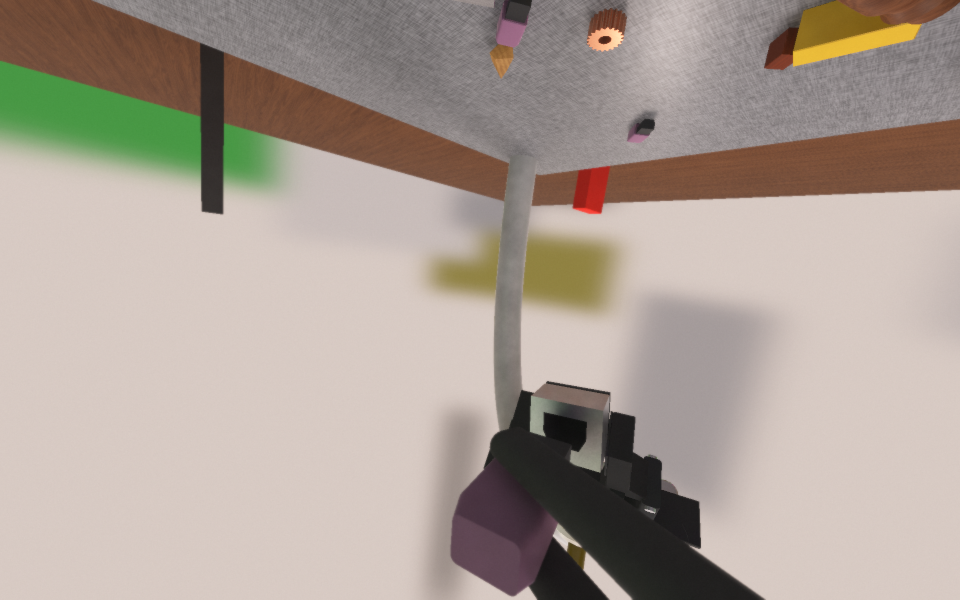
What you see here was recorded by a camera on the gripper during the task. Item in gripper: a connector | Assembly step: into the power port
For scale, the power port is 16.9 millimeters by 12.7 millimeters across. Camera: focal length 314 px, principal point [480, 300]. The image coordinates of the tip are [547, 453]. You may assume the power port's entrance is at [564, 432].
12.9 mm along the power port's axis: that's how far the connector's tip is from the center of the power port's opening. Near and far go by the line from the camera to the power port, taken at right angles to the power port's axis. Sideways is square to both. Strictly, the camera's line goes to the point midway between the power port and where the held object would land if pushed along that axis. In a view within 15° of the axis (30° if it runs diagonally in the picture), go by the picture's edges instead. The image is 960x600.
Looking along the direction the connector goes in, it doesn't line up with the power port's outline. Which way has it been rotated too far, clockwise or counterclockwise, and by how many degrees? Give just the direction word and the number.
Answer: clockwise 2
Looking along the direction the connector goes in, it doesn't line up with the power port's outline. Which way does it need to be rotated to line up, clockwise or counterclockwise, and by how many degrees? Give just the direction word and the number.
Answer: counterclockwise 2
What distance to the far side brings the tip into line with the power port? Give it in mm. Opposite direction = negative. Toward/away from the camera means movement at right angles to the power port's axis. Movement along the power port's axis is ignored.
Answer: -4
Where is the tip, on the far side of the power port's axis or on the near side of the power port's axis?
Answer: far side
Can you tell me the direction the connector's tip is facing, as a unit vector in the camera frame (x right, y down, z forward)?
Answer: [0.48, -0.03, 0.87]
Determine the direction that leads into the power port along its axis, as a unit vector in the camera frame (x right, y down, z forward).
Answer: [0.49, -0.05, 0.87]
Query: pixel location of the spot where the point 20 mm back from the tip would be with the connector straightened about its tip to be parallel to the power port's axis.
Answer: [528, 483]
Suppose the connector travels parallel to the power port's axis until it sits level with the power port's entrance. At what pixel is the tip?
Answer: [557, 437]
